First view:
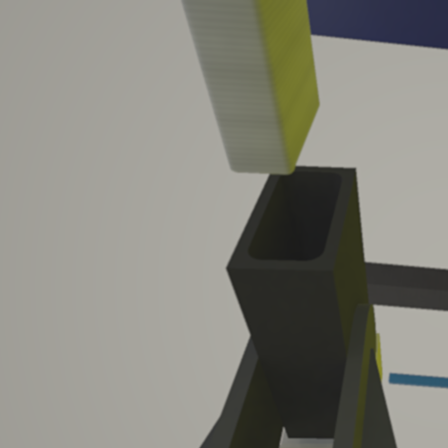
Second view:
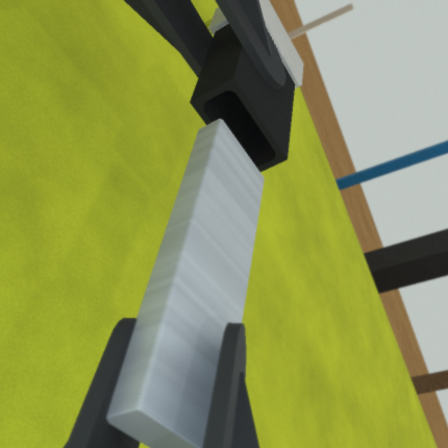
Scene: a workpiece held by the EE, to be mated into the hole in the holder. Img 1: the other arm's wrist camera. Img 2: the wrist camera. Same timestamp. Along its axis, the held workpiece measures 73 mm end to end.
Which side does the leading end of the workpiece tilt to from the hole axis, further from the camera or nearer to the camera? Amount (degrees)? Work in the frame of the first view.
further, 0.2°
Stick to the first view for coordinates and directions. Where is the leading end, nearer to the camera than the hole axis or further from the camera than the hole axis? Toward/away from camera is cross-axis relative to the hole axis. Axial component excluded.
nearer
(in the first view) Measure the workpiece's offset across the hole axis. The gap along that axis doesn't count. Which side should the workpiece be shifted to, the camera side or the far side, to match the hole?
The far side, 1.0 mm.
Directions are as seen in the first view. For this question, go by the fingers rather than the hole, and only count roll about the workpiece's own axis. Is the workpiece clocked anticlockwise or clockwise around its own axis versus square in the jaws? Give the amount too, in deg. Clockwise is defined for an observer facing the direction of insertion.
anticlockwise, 31.8°
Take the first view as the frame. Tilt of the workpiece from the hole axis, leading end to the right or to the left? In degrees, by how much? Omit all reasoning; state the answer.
left, 0.4°
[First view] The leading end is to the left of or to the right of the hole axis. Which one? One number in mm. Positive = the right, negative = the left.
-0.5
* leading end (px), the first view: (280, 135)
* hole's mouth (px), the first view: (299, 211)
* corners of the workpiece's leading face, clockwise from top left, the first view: (270, 101), (321, 104), (292, 176), (228, 173)
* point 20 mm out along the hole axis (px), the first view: (269, 62)
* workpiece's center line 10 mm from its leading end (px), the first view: (262, 47)
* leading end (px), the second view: (232, 155)
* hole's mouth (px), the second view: (240, 132)
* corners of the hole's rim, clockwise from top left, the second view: (199, 105), (232, 87), (278, 157), (248, 171)
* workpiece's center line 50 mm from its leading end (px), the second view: (194, 319)
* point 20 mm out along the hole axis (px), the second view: (230, 179)
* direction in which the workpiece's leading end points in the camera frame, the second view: [0.02, -0.76, 0.65]
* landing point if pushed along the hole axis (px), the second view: (238, 128)
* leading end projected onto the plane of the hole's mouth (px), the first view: (297, 215)
